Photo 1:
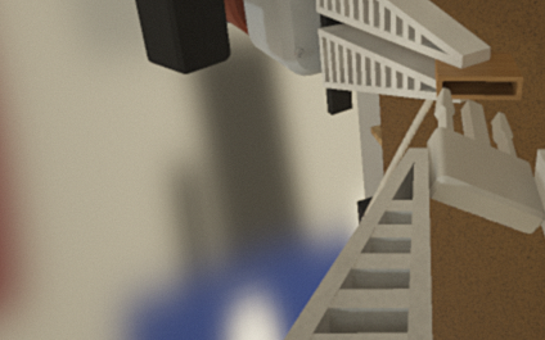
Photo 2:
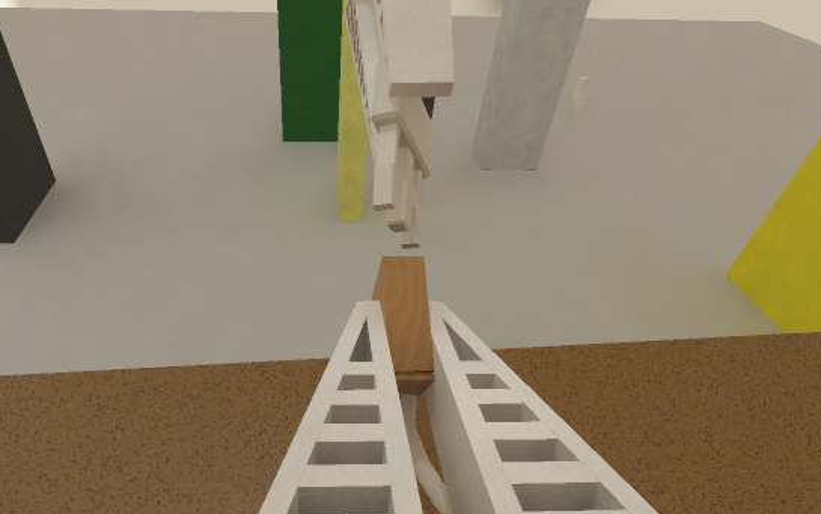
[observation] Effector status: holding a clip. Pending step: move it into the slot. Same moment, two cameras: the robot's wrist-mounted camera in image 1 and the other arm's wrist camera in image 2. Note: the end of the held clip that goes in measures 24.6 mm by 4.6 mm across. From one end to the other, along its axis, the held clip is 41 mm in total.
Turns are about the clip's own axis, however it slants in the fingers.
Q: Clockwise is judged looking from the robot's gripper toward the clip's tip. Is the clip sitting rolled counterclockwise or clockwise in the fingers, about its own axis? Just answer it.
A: Clockwise

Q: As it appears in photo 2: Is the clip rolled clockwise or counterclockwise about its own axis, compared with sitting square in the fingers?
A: Counterclockwise

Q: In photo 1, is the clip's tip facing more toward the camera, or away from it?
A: Away

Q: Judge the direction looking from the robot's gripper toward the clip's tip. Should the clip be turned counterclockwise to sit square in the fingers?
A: Yes

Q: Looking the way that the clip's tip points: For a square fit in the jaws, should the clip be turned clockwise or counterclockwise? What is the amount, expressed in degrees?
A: Counterclockwise, 26°
